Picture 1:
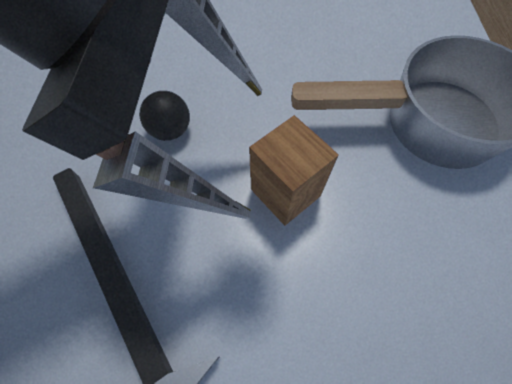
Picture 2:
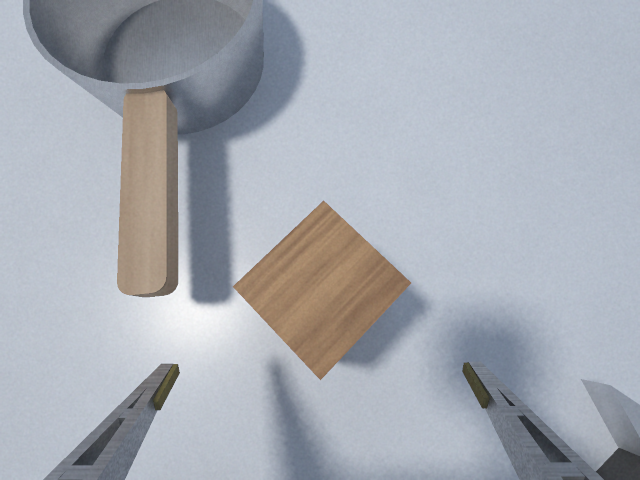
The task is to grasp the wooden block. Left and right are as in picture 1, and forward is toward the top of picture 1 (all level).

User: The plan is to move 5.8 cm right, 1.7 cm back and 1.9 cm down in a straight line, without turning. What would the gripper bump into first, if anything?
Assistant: Nothing
